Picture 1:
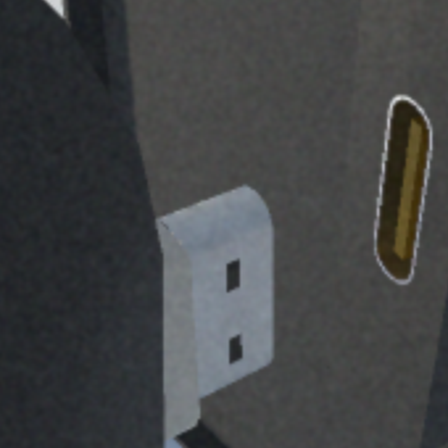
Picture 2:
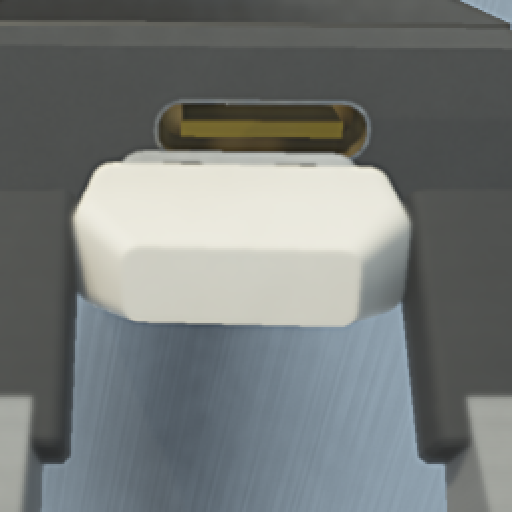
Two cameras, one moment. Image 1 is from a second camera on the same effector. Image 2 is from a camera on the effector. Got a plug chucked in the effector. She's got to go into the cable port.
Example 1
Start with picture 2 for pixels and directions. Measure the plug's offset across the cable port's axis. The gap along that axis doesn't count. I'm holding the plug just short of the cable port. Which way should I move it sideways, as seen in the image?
Right.
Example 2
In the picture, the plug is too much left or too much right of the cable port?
Too much left
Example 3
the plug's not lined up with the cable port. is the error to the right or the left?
to the left
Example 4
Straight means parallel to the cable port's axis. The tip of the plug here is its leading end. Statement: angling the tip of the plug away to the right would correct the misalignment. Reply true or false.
false
